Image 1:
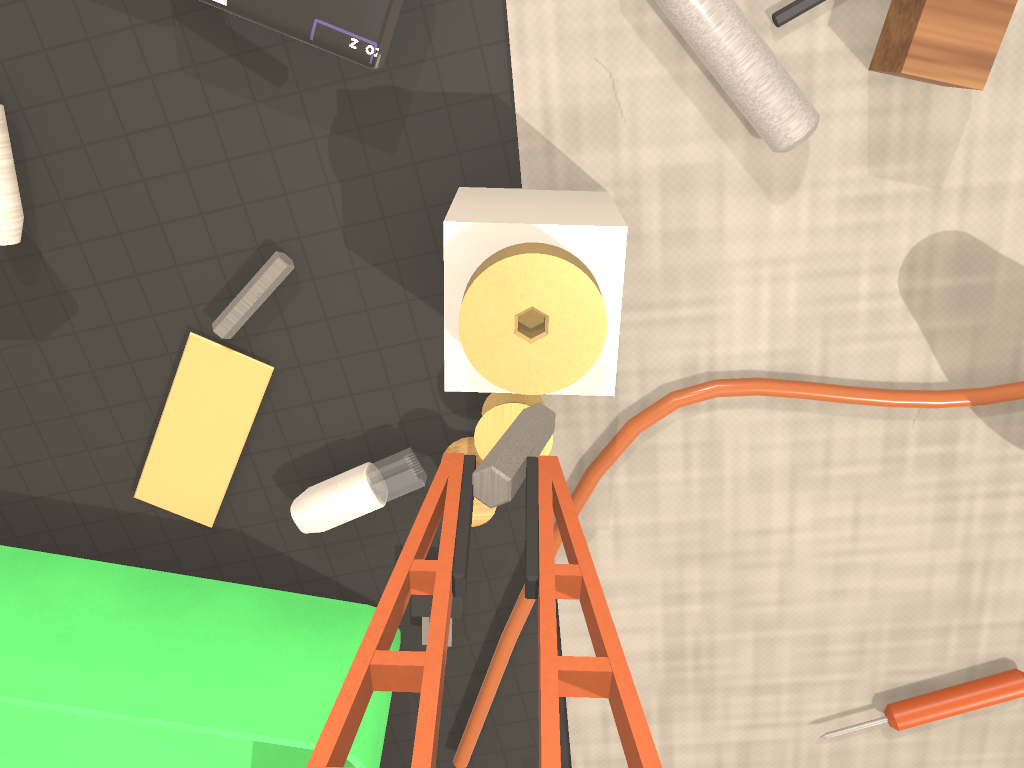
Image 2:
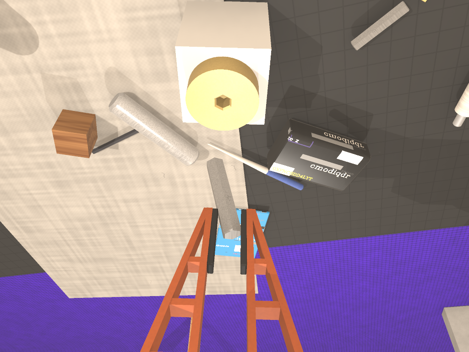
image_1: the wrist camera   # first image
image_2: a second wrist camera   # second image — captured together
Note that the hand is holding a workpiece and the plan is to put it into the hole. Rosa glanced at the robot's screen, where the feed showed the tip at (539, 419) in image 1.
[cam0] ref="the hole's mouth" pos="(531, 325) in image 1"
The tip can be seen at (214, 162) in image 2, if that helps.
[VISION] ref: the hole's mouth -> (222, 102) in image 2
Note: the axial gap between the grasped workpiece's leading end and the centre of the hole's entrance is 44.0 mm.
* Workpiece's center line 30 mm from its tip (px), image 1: (494, 482)
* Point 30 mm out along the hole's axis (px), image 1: (532, 372)
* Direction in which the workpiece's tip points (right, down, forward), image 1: [0.26, -0.28, 0.93]
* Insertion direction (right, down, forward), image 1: [0.01, -0.38, 0.93]
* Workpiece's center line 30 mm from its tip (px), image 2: (231, 229)
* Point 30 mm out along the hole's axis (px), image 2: (219, 145)
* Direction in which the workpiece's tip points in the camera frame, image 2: [-0.22, -0.77, 0.60]
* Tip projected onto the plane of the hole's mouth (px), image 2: (220, 95)
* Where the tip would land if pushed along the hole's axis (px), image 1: (536, 340)

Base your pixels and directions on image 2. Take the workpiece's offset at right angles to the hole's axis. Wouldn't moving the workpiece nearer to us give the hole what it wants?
No

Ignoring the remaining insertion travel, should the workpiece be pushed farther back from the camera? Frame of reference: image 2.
Yes.

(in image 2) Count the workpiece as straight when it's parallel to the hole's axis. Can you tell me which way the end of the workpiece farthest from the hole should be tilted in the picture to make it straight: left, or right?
Left

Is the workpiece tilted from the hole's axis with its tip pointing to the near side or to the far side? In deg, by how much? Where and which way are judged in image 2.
Near side, 4°

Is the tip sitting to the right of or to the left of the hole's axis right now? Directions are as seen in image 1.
Right

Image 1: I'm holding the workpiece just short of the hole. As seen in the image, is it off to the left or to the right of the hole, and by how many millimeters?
To the right, 1 mm
